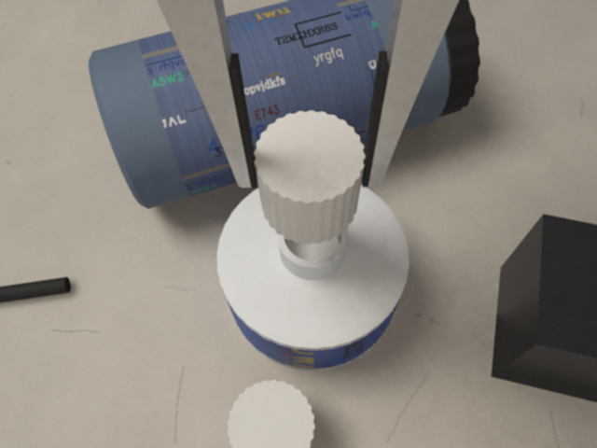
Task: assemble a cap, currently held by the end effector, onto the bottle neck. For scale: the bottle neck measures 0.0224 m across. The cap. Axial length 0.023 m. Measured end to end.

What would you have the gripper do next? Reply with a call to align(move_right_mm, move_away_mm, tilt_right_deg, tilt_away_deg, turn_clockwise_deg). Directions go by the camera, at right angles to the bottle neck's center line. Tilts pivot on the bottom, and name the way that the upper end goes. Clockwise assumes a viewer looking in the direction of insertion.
align(1.0, 0.0, 0, 1, 0)

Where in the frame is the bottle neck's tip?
(312, 234)

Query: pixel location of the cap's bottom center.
(309, 201)

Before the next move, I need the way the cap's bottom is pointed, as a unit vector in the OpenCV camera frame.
[0.02, 0.46, 0.89]

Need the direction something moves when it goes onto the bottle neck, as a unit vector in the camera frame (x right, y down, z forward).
[0.02, 0.47, 0.88]

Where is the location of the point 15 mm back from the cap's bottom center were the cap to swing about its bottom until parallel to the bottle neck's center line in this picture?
(309, 171)

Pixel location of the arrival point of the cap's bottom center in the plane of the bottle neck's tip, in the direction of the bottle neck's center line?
(309, 234)
